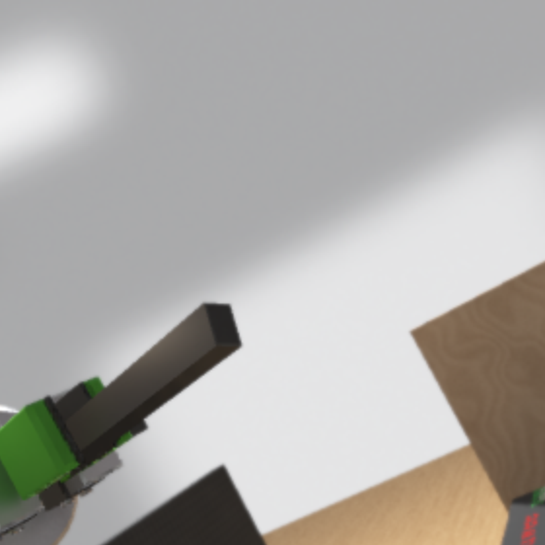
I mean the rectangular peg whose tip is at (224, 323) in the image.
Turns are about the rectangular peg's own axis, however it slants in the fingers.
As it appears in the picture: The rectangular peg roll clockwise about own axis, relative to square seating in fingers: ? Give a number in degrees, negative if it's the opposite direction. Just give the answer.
19
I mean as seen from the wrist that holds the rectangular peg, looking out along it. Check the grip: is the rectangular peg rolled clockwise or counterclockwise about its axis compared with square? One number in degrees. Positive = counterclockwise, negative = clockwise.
19
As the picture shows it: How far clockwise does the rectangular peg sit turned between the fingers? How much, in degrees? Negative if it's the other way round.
19
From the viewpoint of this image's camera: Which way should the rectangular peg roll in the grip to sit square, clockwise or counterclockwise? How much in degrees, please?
counterclockwise, 19 deg
